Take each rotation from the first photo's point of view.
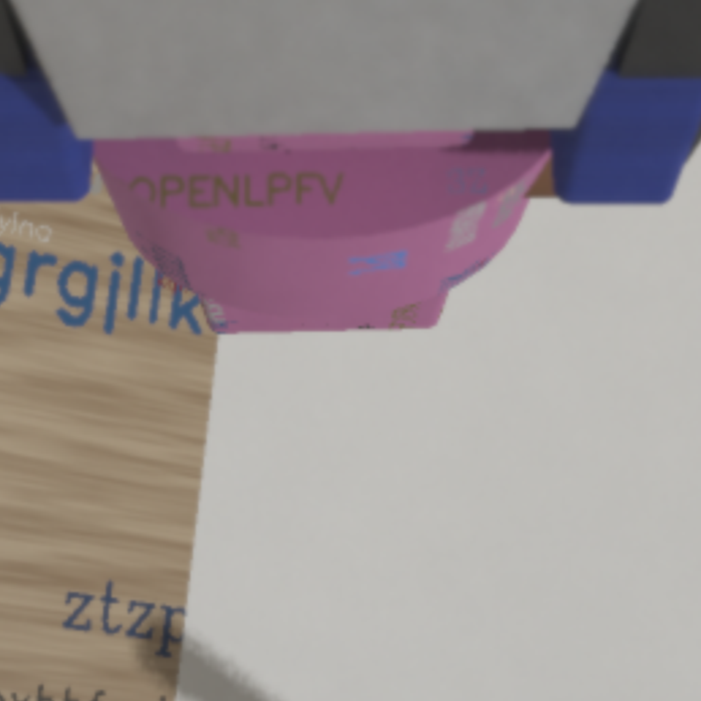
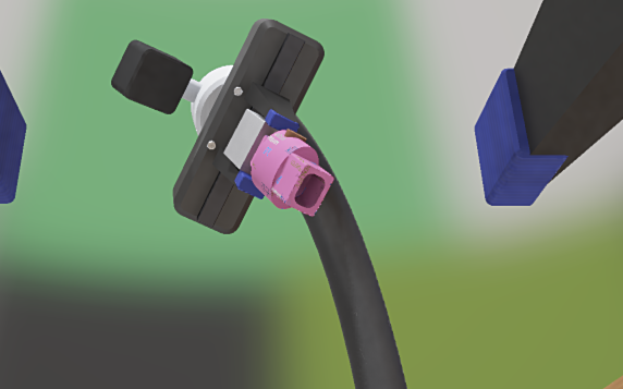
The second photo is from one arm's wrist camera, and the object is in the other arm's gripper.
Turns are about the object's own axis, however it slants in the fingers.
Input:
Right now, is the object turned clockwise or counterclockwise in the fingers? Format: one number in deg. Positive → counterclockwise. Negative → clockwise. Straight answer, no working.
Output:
2
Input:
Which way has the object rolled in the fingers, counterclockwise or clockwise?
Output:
Counterclockwise
